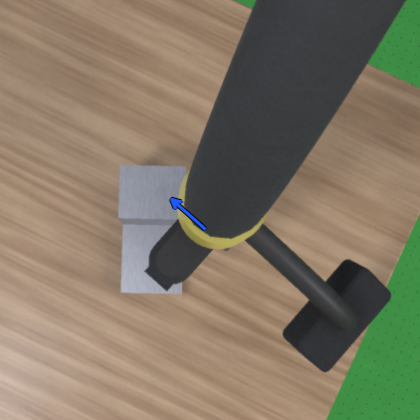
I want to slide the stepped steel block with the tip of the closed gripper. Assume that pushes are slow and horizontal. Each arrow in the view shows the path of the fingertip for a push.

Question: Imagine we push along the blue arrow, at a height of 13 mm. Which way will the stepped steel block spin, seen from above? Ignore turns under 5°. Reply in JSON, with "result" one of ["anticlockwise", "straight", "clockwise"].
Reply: {"result": "anticlockwise"}
